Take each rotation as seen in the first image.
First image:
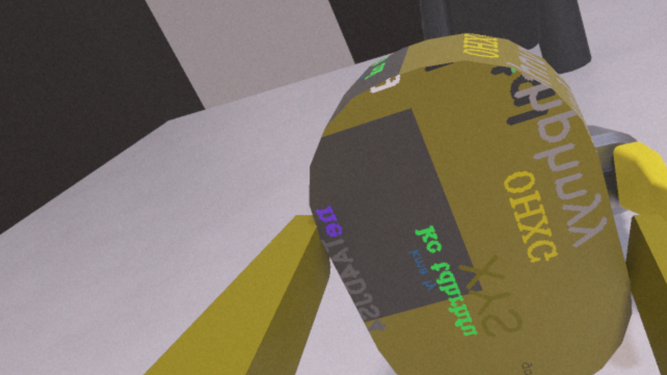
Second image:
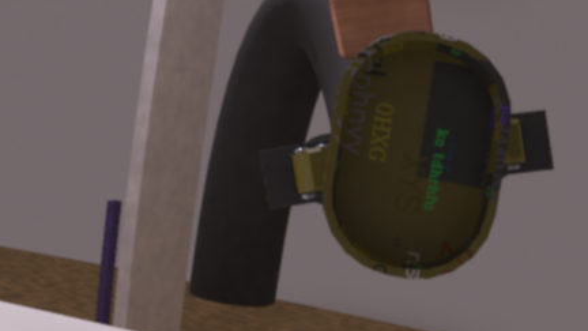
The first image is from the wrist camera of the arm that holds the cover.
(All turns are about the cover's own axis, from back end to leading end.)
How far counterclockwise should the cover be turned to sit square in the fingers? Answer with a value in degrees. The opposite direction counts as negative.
-18
